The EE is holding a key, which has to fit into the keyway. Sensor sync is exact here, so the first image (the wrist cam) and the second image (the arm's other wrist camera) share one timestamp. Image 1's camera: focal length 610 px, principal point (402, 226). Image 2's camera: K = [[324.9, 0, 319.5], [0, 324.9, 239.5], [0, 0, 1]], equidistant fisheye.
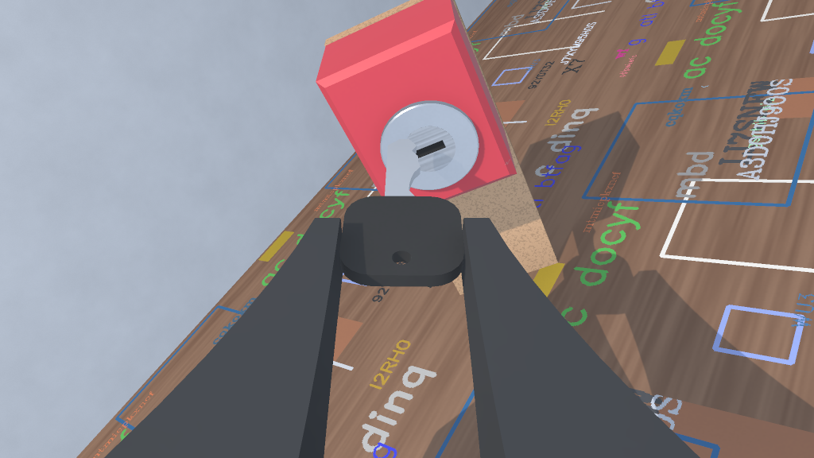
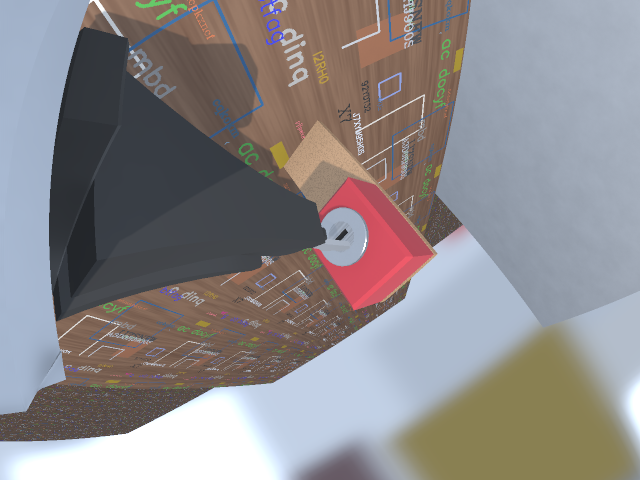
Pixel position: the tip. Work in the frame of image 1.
(404, 142)
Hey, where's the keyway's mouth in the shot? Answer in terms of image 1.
(429, 149)
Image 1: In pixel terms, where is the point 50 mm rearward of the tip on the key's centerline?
(401, 280)
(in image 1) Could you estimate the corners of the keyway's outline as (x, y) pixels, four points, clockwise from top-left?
(413, 151), (442, 139), (446, 147), (416, 158)
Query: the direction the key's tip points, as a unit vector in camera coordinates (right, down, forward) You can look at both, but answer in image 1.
[0.02, -0.65, 0.76]
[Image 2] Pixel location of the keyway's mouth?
(340, 236)
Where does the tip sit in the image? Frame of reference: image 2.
(345, 247)
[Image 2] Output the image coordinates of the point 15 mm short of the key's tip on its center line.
(324, 245)
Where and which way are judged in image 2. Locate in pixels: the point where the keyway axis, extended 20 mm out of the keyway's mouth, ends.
(312, 236)
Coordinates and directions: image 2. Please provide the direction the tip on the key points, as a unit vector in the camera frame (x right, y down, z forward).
[0.63, 0.07, 0.77]
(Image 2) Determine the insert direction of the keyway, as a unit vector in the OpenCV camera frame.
[0.63, 0.00, 0.78]
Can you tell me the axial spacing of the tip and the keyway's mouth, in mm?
8.6 mm
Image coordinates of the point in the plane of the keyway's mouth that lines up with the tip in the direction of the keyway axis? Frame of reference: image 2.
(356, 246)
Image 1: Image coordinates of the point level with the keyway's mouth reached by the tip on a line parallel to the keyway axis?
(404, 127)
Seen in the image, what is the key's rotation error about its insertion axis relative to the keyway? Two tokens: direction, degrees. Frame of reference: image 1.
clockwise 25
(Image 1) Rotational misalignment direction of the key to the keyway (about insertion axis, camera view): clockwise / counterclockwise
clockwise
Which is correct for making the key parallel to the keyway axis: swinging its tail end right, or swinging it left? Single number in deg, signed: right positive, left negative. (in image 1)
+1
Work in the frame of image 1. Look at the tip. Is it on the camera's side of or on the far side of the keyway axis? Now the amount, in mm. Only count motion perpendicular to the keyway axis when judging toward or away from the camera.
Camera's side, 7.2 mm
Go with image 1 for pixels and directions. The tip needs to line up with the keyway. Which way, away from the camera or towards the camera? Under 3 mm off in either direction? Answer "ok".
Away
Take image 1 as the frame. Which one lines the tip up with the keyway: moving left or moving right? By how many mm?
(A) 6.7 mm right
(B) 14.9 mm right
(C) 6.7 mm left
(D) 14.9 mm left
A
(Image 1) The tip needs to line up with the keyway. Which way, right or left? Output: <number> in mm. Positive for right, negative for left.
+6.7
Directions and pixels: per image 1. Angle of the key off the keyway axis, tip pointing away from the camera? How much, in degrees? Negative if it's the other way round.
-4
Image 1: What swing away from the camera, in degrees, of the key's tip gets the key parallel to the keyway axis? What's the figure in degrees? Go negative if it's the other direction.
+4
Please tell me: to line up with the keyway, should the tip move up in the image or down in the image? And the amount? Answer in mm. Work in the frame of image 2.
Up, 4.6 mm
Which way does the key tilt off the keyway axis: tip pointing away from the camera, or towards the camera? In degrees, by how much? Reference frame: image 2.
0 deg
